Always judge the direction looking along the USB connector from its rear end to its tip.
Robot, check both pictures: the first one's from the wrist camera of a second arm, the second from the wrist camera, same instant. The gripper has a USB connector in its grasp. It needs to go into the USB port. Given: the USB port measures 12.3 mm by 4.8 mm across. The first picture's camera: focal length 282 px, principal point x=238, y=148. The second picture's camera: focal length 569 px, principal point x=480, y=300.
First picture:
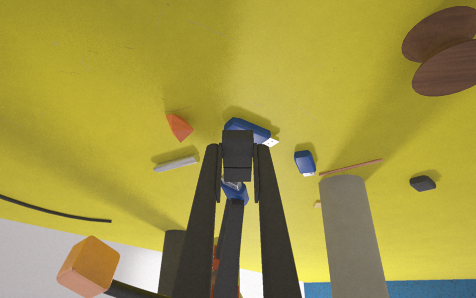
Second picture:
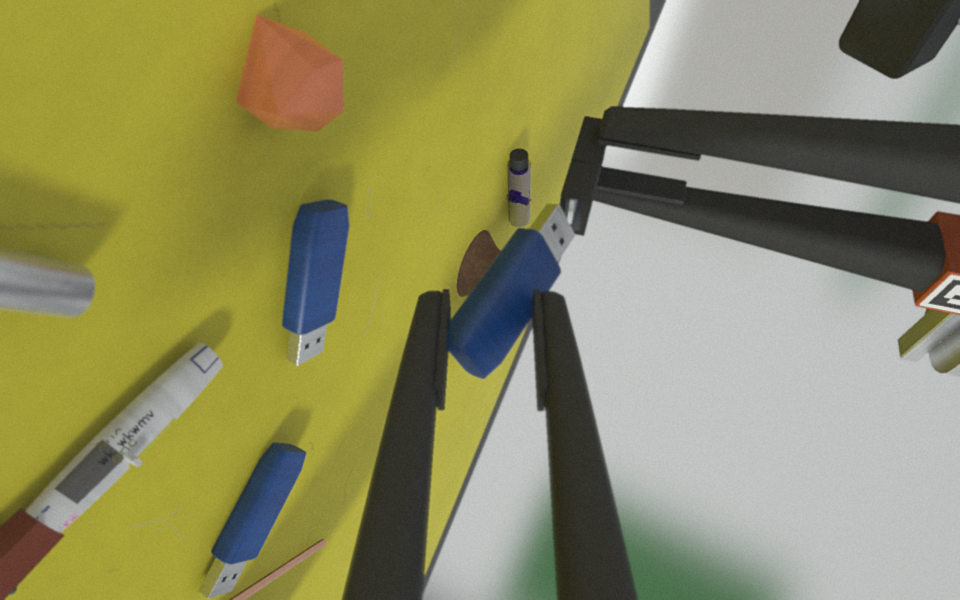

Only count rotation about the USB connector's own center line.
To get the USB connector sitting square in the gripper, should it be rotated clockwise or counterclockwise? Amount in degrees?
Clockwise, 33°
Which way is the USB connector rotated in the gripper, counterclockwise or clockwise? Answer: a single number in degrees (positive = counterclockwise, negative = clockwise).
33
